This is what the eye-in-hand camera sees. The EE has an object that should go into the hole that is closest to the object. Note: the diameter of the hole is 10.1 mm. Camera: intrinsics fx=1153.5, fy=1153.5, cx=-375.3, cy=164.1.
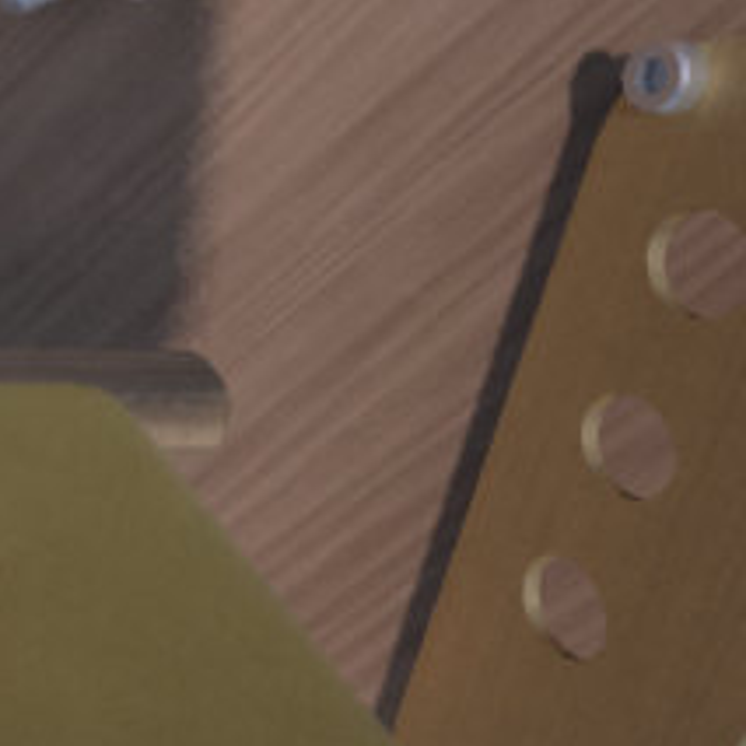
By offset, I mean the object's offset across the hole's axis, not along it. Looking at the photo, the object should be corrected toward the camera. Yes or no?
No
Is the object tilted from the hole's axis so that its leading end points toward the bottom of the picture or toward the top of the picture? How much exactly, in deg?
0 degrees
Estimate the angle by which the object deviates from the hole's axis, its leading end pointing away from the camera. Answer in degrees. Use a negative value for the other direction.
2
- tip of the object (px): (210,403)
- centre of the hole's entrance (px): (626,446)
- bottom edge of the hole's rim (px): (635,500)
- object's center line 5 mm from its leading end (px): (158,403)
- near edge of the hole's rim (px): (674,447)
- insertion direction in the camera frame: [1.00, 0.02, 0.03]
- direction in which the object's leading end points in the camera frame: [1.00, 0.02, 0.06]
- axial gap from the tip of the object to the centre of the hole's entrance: 42.4 mm
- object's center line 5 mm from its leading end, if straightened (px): (157,403)
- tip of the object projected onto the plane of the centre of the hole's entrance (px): (656,410)
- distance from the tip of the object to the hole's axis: 5.1 mm
